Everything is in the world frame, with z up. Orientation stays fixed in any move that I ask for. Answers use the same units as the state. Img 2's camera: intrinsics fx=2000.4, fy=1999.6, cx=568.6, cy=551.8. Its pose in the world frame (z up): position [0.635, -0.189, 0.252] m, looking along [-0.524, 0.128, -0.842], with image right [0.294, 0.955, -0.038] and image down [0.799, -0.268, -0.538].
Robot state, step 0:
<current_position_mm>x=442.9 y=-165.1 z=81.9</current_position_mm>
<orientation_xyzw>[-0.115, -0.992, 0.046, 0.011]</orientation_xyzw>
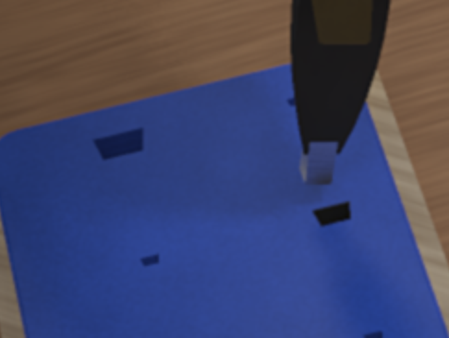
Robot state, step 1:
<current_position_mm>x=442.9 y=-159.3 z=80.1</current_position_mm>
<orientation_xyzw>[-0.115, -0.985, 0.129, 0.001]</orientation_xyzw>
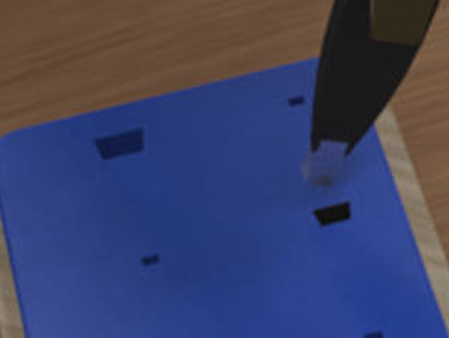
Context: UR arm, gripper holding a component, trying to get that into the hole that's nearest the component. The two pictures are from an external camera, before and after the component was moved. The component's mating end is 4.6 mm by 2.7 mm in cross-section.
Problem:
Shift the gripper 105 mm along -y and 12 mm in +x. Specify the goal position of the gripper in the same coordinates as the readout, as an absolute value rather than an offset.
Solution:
x=454.9 y=-264.3 z=80.1
